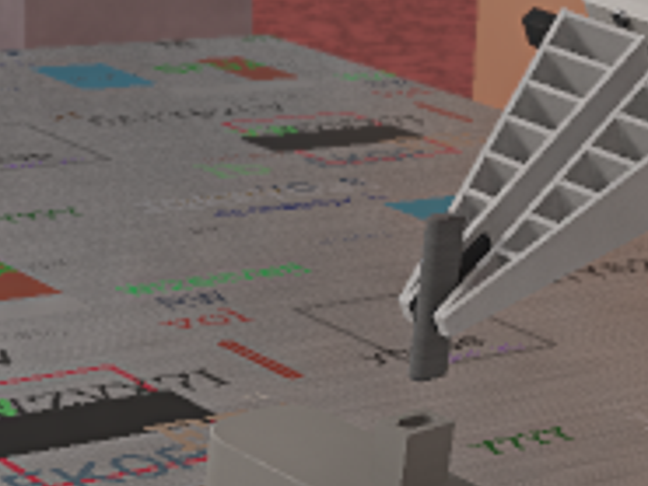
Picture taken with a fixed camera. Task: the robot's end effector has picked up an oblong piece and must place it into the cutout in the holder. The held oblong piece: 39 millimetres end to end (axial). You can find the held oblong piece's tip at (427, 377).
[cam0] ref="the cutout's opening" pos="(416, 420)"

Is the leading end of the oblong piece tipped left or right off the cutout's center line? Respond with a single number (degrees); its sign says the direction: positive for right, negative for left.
1
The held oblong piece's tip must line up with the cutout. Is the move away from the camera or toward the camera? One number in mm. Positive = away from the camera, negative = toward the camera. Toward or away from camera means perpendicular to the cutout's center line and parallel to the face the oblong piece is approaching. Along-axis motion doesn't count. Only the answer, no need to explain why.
1
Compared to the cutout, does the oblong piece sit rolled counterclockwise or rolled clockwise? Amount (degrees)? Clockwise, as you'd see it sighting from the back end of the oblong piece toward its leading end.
Can't tell exactly from this view: somewhere between 18° clockwise and 17° counterclockwise. I'd look again from closer, or from another side.
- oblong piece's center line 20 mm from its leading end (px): (436, 295)
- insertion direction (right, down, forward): [-0.15, 0.92, 0.37]
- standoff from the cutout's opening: 12 mm
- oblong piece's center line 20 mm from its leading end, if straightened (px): (437, 296)
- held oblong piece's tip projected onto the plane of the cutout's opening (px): (421, 423)
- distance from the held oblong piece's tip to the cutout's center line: 2 mm
